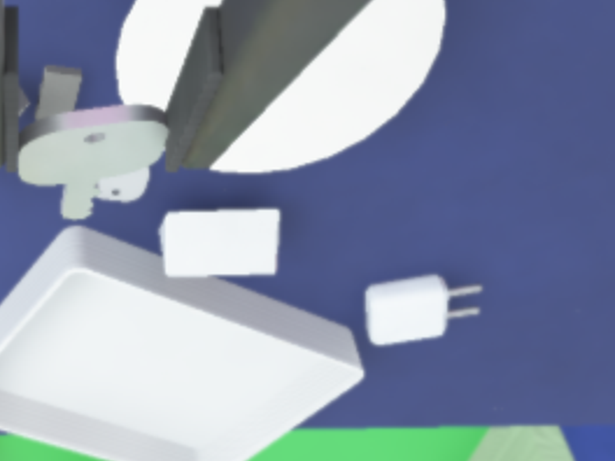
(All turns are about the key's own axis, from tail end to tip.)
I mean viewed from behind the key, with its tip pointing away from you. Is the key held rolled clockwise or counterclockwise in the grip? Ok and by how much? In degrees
8° counterclockwise
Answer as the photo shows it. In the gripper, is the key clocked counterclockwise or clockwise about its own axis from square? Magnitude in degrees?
8° counterclockwise
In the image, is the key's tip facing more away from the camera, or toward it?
away
